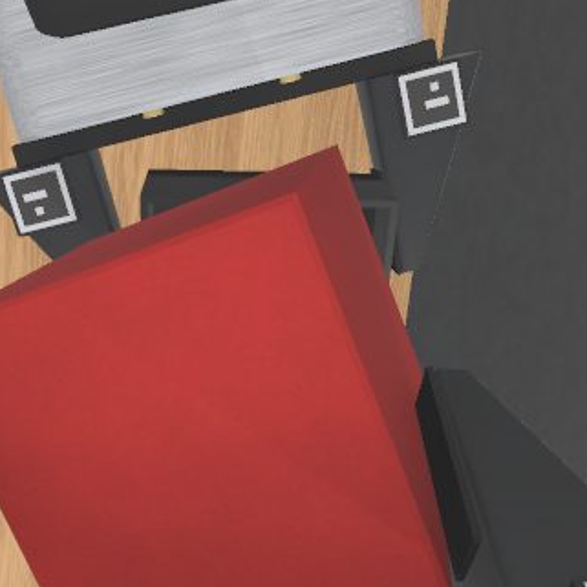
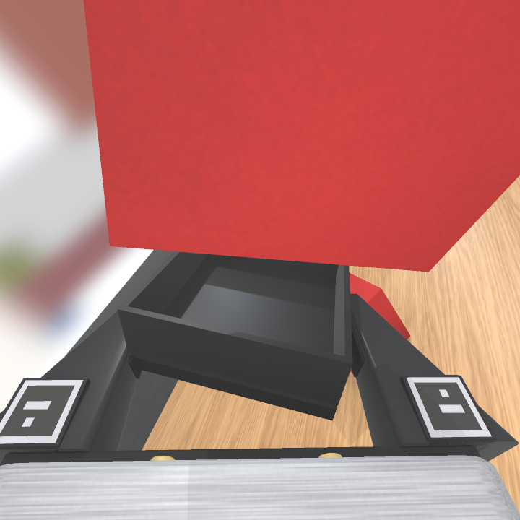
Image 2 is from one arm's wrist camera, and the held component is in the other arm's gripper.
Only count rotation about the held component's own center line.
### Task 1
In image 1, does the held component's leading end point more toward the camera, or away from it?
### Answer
away
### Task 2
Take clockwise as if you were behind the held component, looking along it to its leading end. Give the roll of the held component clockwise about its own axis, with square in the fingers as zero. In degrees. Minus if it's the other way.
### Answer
-24
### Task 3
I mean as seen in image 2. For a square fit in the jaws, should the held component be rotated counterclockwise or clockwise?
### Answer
clockwise
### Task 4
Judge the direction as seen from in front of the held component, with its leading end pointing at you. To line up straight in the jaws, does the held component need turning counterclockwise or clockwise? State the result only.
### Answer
counterclockwise
